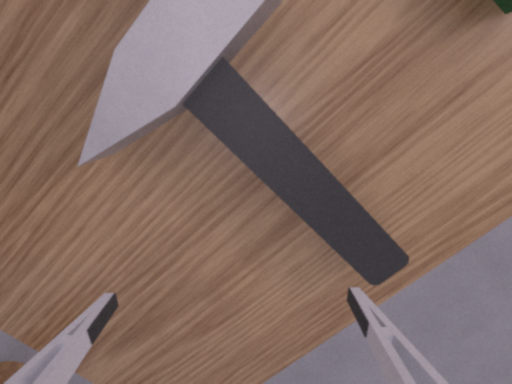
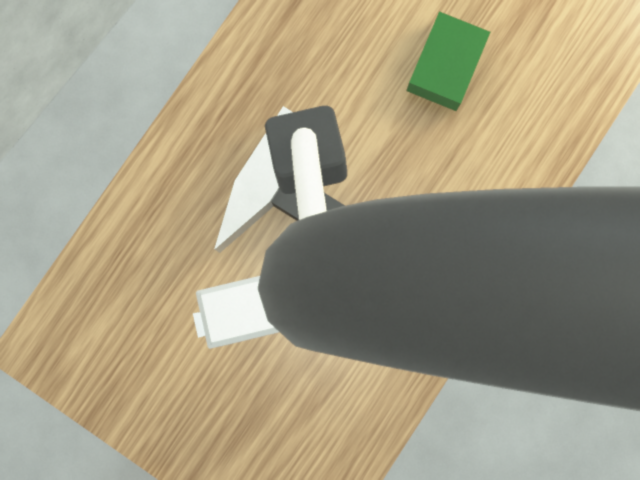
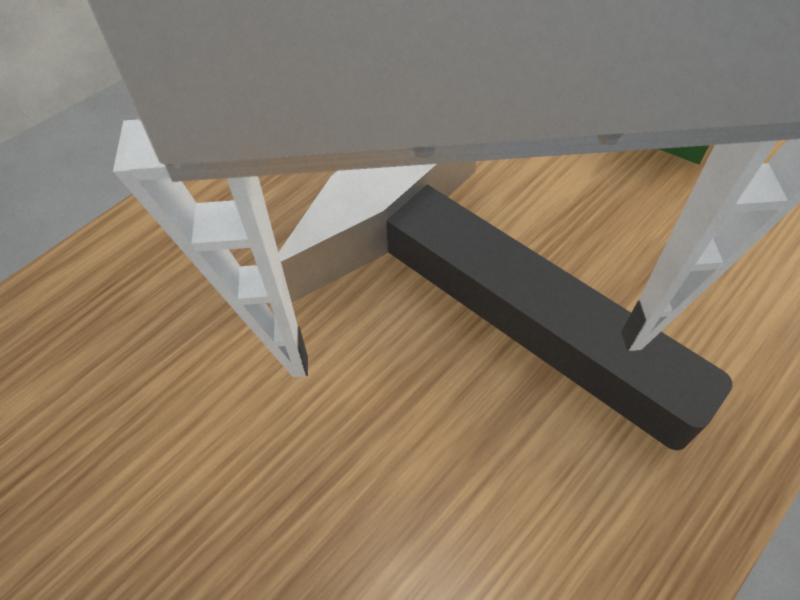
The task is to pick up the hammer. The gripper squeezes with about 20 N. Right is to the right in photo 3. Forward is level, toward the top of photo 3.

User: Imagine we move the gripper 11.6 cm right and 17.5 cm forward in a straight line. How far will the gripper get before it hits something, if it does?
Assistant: All the way
